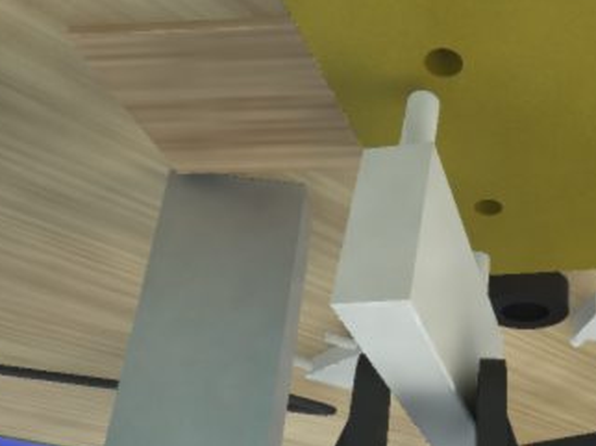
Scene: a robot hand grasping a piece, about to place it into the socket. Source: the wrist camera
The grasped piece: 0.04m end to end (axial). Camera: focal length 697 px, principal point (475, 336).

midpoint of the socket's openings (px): (469, 146)
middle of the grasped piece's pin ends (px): (454, 188)
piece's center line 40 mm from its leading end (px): (428, 401)
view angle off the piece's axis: 48.0°
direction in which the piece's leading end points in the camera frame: [0.08, -0.86, 0.50]
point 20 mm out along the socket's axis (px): (464, 251)
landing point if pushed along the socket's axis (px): (456, 161)
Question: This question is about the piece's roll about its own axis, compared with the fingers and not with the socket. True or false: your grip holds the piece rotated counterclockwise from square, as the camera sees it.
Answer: True
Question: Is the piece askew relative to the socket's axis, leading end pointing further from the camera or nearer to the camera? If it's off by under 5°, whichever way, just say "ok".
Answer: further
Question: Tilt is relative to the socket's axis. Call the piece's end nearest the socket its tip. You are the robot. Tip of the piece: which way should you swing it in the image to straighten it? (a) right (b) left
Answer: b
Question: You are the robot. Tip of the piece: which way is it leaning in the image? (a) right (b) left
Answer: a
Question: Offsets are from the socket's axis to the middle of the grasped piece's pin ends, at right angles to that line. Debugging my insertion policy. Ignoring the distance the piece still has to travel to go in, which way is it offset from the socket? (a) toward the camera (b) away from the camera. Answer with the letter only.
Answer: b
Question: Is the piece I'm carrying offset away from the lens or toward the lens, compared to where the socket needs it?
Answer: It's offset away from the lens.
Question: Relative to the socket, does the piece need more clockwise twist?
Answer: Yes.
